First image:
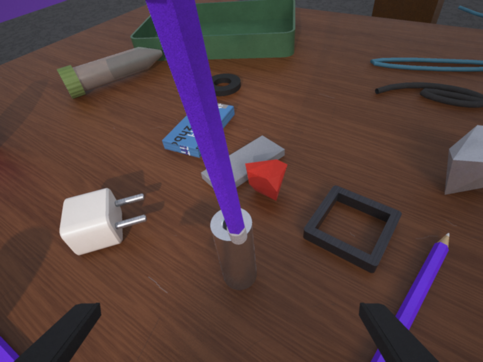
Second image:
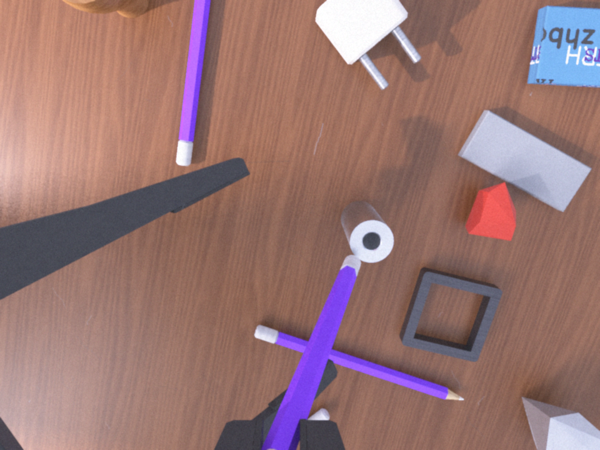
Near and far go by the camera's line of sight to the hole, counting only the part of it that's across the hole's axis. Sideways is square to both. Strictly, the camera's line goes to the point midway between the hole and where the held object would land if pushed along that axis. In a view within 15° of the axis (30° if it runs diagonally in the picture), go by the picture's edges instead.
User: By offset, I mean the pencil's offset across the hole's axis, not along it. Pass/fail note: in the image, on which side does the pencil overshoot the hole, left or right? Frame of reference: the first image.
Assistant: Right
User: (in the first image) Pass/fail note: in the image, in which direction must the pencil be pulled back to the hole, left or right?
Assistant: Left
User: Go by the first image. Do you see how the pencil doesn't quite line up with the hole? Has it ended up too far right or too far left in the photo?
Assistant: It's ended up too far right.
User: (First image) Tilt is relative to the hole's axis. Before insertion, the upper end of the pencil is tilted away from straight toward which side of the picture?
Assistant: Left
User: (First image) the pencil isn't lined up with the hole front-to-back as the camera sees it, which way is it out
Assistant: forward, toward the camera
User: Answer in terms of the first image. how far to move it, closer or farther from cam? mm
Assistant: farther, 11.3 mm
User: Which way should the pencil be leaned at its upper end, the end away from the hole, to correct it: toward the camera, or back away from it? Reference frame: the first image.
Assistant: Back away from it
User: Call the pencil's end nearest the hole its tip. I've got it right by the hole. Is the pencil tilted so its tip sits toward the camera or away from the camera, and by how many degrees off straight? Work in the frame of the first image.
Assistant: Tip away from the camera, 15°
